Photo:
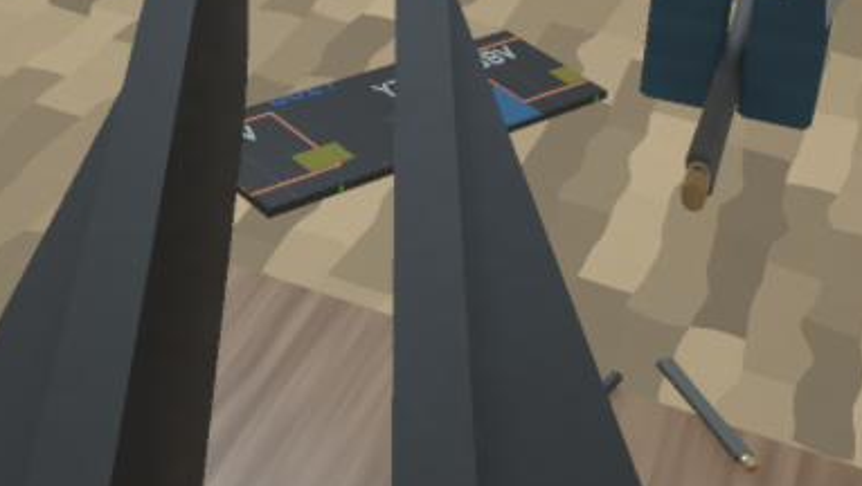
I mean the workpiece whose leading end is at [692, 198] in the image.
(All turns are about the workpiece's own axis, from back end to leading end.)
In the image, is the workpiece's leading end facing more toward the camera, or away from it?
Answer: toward
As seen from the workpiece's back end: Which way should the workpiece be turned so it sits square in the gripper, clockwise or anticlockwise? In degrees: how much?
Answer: anticlockwise, 12.9°
